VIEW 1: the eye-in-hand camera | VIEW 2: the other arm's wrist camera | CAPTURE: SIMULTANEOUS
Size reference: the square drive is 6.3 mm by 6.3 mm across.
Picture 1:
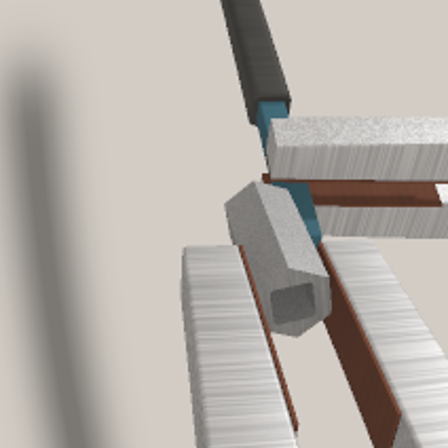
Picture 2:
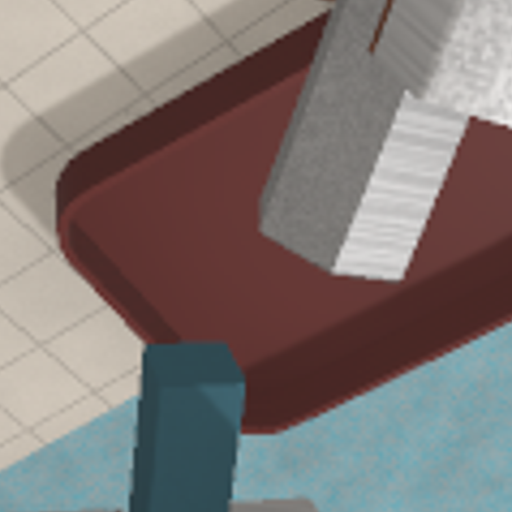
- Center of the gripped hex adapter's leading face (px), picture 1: (258, 211)
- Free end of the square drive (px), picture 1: (304, 246)
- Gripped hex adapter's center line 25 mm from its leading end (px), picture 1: (288, 290)
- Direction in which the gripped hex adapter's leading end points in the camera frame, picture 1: [-0.04, -0.41, 0.91]
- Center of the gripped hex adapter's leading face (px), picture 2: (327, 243)
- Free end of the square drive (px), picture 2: (194, 363)
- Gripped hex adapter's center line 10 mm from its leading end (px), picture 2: (373, 129)
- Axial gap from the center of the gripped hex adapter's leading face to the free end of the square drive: 3.7 mm
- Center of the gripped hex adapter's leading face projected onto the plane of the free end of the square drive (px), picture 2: (322, 285)
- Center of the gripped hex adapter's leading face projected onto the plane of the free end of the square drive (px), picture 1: (255, 197)

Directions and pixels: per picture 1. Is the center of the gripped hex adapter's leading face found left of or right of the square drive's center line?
Left

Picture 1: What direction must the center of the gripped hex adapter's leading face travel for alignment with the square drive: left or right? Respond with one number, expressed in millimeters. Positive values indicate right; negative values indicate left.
7.2

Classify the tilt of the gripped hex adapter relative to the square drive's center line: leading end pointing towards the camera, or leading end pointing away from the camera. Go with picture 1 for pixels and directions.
Away

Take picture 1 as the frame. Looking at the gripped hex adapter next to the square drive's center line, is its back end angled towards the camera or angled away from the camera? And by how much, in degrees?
Towards, 14°

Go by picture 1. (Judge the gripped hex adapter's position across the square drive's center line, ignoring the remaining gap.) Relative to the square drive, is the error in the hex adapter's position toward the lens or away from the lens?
Toward the lens

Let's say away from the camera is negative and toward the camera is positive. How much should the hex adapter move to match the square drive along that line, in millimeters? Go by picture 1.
-16.6 mm

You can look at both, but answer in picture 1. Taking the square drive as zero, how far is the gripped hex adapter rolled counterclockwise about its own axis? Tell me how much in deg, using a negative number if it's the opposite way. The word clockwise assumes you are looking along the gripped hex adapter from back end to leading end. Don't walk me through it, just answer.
12

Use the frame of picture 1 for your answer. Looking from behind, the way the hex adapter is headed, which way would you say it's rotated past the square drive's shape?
Counterclockwise.

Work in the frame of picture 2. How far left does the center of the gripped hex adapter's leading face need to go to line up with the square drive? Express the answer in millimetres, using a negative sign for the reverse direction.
9.0
